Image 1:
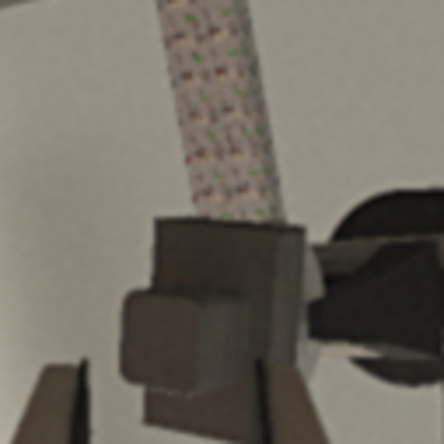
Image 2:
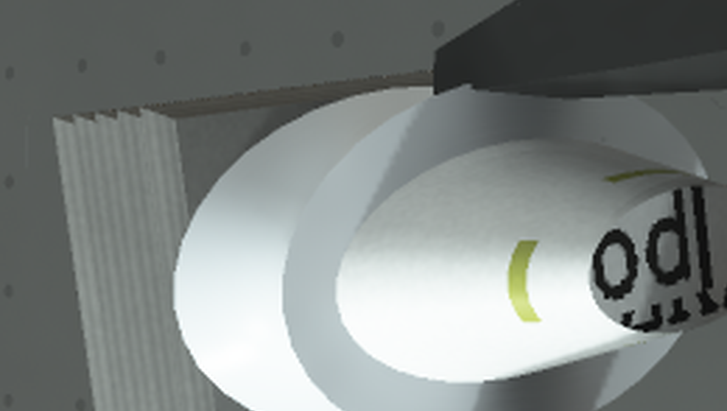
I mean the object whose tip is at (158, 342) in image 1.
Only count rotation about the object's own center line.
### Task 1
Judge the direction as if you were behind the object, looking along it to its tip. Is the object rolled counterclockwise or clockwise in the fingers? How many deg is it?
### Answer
Counterclockwise, 10°
